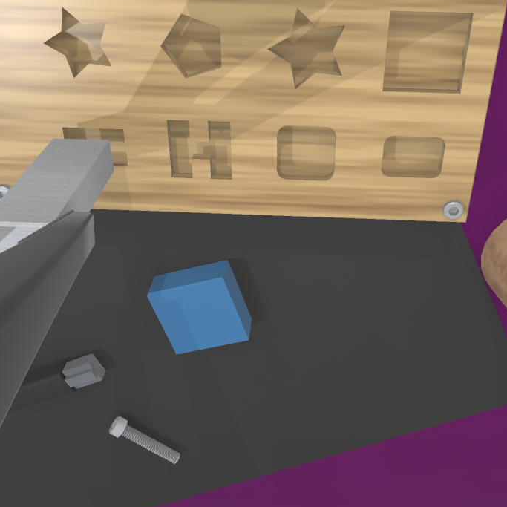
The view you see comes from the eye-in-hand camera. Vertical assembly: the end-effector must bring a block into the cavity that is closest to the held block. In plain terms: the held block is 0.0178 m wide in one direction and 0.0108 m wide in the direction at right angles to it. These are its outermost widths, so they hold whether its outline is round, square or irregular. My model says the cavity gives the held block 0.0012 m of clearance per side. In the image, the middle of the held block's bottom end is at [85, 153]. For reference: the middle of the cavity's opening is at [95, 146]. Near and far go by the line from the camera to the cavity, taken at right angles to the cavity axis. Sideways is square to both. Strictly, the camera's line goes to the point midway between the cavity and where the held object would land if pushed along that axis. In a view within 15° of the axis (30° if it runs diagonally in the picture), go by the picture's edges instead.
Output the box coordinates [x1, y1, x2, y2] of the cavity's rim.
[62, 127, 128, 166]

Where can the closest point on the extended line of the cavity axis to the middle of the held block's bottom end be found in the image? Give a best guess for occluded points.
[87, 157]

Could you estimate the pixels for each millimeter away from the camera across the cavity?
2.6

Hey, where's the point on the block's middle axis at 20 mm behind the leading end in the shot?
[63, 182]

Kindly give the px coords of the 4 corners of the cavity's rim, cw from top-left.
[62, 127], [123, 129], [128, 166], [68, 164]

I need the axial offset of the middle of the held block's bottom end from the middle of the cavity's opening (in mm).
8

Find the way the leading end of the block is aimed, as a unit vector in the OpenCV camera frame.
[0.04, -0.54, 0.84]

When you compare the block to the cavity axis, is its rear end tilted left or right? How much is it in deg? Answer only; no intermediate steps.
1° right
